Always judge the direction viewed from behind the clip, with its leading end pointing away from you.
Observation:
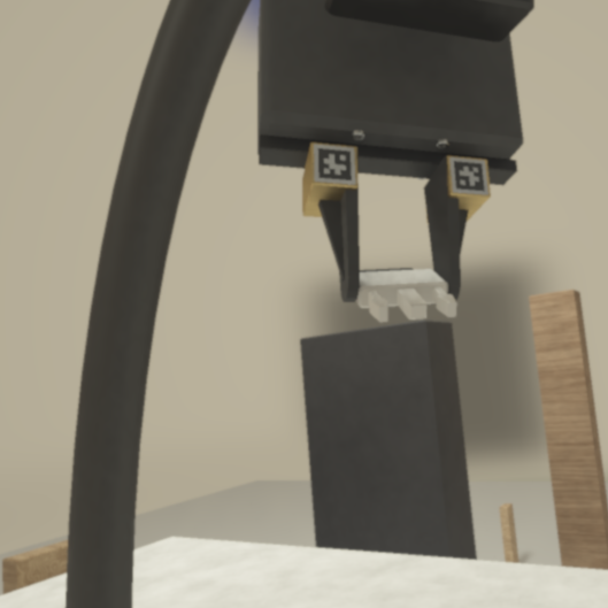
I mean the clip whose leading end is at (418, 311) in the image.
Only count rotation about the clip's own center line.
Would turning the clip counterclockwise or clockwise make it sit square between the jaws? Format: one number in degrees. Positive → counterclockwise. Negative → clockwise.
5
